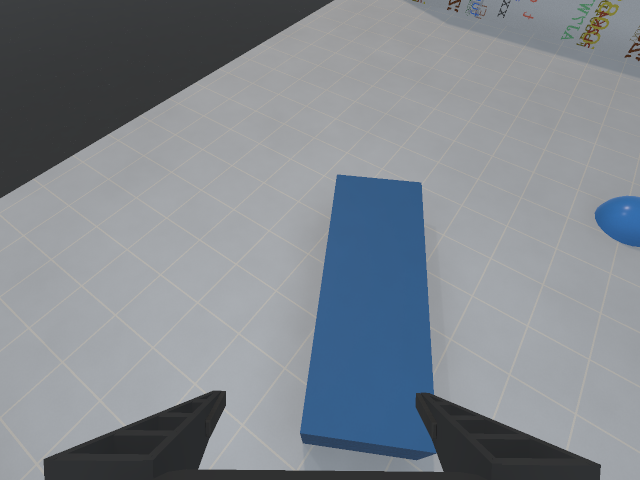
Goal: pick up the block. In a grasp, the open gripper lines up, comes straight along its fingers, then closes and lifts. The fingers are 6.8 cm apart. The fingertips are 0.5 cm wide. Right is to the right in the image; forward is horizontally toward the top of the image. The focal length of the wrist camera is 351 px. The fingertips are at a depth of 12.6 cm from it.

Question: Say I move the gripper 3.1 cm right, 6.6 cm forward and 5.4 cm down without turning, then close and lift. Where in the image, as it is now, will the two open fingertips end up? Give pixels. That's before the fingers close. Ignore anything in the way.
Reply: (314, 298) and (428, 299)

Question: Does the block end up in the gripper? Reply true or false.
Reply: true

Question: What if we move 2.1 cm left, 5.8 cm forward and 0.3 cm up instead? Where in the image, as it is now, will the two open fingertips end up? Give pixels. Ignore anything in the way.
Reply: (197, 258) and (349, 260)

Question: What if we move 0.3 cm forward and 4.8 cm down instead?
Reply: (248, 413) and (391, 414)
